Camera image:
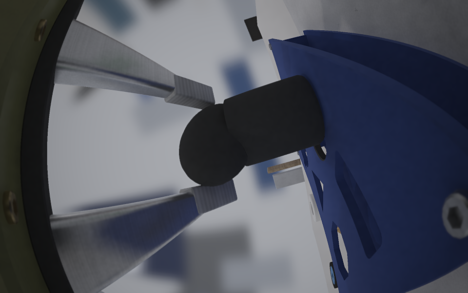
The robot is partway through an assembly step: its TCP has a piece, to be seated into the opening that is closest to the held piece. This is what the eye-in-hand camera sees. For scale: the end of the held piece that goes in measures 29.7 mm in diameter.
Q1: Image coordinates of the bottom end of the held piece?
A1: [311, 108]
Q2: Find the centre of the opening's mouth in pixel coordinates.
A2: [313, 127]
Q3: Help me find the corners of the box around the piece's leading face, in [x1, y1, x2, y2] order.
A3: [298, 75, 324, 141]
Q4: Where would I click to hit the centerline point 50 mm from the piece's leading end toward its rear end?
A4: [201, 144]
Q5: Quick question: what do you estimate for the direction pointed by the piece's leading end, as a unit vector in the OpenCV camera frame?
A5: [0.93, -0.29, -0.23]
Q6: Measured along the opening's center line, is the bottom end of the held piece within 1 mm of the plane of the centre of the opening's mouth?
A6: Yes
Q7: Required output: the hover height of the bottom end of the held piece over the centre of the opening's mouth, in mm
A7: 0.8 mm
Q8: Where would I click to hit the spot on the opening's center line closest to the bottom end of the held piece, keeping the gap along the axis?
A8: [311, 128]
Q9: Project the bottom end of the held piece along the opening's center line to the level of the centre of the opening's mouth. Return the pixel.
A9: [312, 108]
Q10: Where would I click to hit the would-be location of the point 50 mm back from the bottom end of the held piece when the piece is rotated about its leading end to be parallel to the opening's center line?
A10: [200, 142]
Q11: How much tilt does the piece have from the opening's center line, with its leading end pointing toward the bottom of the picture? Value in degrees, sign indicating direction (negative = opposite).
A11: -1
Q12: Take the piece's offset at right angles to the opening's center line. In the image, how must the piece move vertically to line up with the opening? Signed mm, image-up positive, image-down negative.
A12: -8.3 mm
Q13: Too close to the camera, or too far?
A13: Too close.
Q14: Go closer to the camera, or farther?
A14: Farther.
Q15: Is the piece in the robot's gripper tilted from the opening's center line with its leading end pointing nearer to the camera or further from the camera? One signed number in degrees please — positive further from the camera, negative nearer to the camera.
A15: 0
